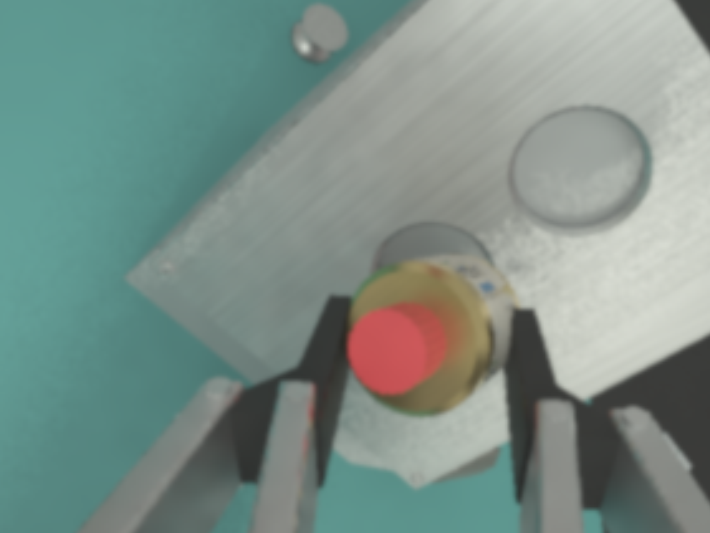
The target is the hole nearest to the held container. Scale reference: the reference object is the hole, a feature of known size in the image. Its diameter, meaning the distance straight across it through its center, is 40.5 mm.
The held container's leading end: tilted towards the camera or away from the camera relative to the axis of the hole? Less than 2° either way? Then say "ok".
Away

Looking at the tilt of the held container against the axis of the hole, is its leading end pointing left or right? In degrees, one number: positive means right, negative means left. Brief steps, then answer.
Leading end at [459, 318]
30 mm back along its center line: [418, 336]
If it were straight, that would be at [454, 393]
The difference has a component of 41.9 px left
At about 4.31 px/mm, that's 41.9 / 4.31 = 9.7 mm
Its rear end leans asin(9.7 / 30) = 19° that way, so its leading end points right
Answer: +19

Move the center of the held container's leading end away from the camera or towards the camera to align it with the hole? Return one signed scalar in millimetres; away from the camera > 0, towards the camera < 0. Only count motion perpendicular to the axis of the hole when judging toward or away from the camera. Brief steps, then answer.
Leading end at [459, 318], hole at [432, 278]
Gap along the axis ≈ 45.8 mm
Pushed straight in, it lands at [465, 238]
Its miss has a component of 43.3 px towards the camera
Scale that way ≈ 2.49 px/mm
Offset = 43.3 / 2.49 = 17.4 mm
Answer: +17.4
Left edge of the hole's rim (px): [376, 271]
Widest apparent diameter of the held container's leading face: 115 px
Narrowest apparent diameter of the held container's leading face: 106 px
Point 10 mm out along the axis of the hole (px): [430, 294]
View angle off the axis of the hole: 33°
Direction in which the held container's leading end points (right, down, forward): [0.38, -0.05, 0.92]
